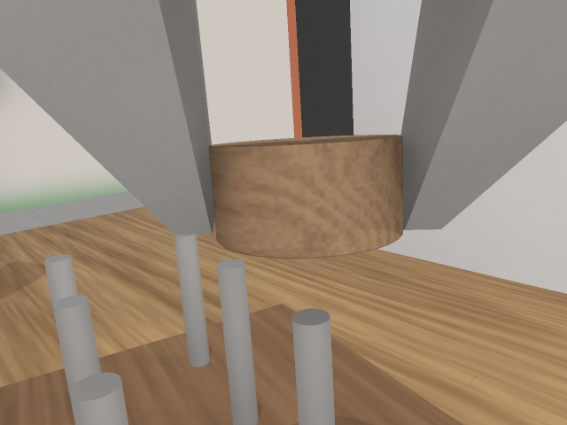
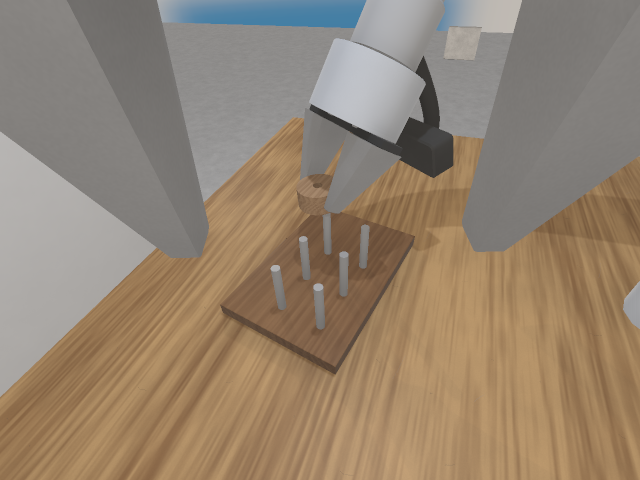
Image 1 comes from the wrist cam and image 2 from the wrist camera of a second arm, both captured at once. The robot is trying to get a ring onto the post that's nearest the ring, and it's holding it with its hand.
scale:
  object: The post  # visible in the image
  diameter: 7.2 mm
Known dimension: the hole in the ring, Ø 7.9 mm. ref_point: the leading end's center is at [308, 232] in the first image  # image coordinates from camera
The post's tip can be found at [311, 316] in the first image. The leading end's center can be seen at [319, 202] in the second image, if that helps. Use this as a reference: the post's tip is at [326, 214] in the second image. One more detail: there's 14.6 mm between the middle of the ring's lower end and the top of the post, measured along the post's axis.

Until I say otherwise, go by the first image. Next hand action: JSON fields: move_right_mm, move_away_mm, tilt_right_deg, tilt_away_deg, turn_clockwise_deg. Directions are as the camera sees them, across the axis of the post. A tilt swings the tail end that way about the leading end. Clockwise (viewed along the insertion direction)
{"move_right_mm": -0.5, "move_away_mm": -6.5, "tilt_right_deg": 0, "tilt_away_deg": -2, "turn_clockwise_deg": 0}
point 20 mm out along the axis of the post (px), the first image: [305, 213]
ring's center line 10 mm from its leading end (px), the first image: [306, 181]
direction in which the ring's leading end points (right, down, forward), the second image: [0.08, 0.74, 0.67]
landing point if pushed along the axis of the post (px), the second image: [319, 216]
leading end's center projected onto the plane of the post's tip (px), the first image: [312, 302]
